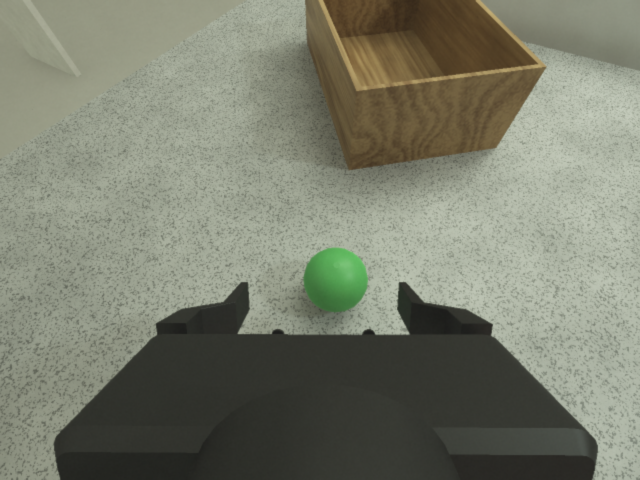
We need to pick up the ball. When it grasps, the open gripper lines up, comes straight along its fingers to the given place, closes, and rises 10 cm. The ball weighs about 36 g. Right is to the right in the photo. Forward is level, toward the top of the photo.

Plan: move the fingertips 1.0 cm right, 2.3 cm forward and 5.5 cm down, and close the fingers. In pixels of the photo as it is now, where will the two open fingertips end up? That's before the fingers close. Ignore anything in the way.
(280, 293) and (391, 293)

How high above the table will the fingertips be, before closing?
2.2 cm

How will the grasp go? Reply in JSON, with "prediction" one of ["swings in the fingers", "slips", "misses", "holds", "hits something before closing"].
{"prediction": "holds"}
